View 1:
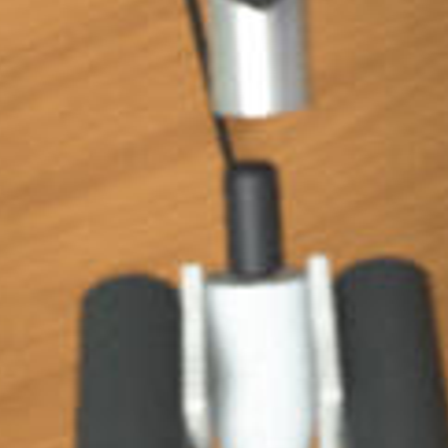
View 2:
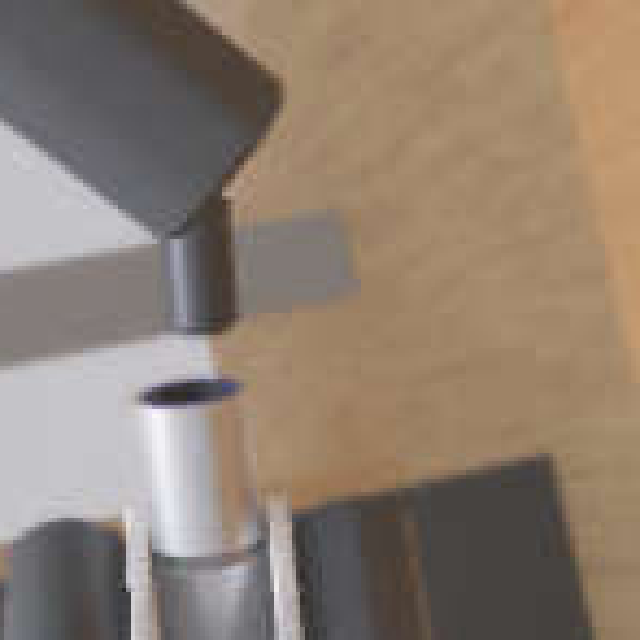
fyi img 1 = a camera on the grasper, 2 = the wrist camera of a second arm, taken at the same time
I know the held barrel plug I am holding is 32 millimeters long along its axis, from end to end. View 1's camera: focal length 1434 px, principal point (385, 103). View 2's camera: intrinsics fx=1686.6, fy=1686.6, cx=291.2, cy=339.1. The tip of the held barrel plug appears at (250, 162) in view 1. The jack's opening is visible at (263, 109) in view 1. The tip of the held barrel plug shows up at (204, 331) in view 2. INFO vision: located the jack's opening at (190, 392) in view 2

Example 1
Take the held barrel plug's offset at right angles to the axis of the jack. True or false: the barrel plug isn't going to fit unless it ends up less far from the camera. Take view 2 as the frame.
False
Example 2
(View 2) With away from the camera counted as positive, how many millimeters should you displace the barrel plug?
1.5 mm
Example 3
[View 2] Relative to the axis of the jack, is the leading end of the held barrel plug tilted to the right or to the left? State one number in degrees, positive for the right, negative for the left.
-1.8
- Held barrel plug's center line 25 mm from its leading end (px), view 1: (264, 417)
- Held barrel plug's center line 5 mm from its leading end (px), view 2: (199, 268)
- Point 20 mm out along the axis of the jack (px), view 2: (161, 140)
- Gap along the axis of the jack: 5.1 mm
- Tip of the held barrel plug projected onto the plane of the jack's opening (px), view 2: (211, 394)
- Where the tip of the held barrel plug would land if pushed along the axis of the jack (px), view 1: (247, 108)
